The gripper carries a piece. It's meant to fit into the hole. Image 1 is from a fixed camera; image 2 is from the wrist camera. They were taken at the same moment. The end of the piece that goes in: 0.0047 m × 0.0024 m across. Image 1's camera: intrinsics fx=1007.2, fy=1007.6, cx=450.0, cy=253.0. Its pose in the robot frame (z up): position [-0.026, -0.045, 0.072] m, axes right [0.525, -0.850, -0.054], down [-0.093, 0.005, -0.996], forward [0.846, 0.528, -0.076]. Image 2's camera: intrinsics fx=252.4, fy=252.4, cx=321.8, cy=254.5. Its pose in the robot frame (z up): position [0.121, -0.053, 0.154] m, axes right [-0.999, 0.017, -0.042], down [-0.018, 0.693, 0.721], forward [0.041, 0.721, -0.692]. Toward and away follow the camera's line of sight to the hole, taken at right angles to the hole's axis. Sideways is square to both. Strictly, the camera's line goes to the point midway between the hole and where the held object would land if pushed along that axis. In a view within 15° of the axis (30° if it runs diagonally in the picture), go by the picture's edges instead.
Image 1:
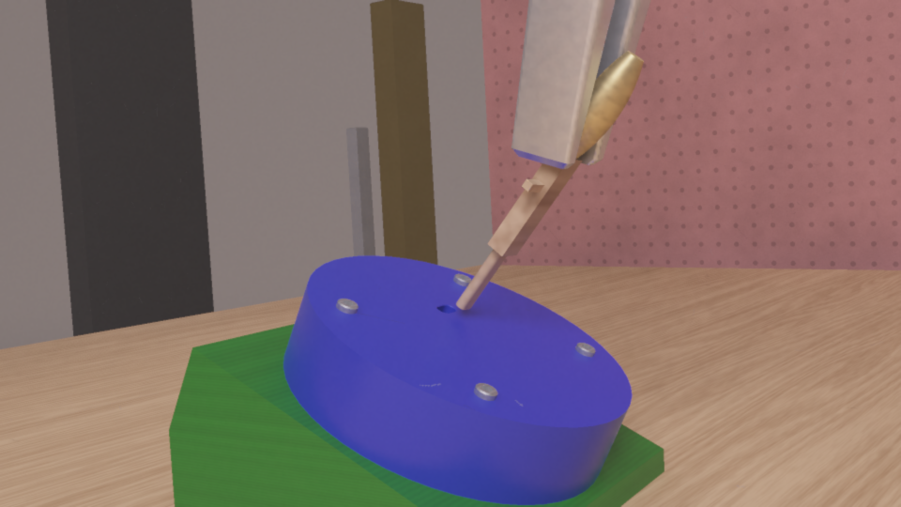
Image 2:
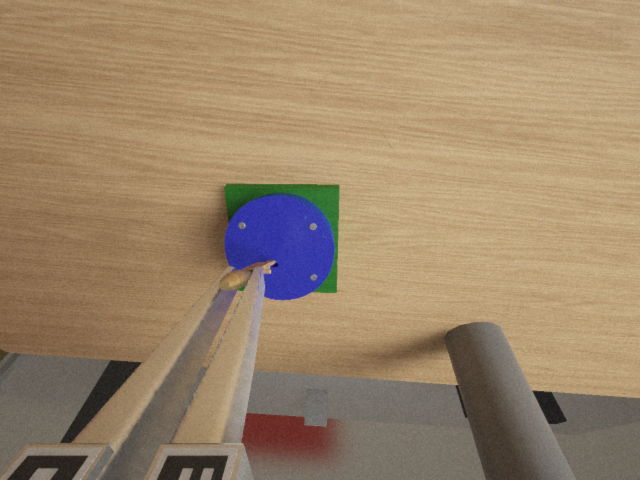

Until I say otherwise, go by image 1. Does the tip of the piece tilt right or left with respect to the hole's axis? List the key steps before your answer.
Tip at (463, 306)
50 mm back along its center line: (593, 116)
If it were straight, that would be at (544, 90)
The difference has a component of 55.4 px right
At about 4.93 px/mm, that's 55.4 / 4.93 = 11.2 mm
Its tail end leans asin(11.2 / 50) = 13° that way, so its tip points left
Final answer: Left

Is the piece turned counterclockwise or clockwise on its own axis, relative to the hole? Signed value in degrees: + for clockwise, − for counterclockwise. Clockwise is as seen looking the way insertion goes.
0

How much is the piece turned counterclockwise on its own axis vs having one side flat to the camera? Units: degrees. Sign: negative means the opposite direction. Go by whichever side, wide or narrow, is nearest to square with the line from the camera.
-21

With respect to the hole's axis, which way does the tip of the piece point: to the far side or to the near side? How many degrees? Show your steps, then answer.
If it were straight, the piece would be seen about 70° from end-on
It's seen about 68° from end-on
Its tail end leans 70 - 68 = 2° to the near side, so its tip points to the far side
Final answer: Far side, 2 deg

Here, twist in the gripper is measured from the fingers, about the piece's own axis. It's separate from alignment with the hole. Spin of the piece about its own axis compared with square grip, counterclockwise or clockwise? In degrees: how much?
Clockwise, 1 deg
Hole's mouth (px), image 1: (446, 308)
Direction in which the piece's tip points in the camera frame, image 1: [-0.52, 0.78, 0.34]
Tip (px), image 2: (272, 261)
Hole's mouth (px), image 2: (274, 264)
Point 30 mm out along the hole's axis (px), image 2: (262, 285)
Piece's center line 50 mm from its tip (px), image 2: (239, 278)
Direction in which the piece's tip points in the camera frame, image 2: [0.11, -0.12, 0.99]
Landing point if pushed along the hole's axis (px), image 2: (272, 260)
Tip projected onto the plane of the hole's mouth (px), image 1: (459, 315)

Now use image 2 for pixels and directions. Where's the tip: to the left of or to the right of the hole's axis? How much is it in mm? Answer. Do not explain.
Left, 2.3 mm

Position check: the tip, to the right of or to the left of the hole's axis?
Left
